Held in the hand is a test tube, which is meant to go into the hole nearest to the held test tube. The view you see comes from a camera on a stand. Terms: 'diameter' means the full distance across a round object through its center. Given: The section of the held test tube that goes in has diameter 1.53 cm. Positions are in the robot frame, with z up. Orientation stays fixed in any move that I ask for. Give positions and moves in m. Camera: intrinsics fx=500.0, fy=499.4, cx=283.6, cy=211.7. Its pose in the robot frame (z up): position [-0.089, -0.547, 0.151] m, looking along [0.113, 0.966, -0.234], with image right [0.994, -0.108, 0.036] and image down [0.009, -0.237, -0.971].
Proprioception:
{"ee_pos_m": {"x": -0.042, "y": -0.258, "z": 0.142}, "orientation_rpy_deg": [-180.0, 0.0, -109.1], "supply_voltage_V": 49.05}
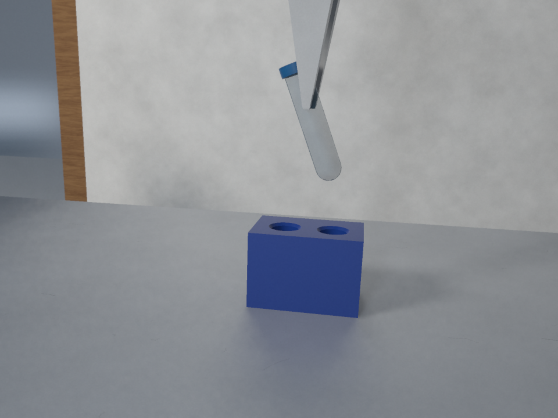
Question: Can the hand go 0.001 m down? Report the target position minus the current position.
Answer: {"x": 0.000, "y": 0.000, "z": -0.001}
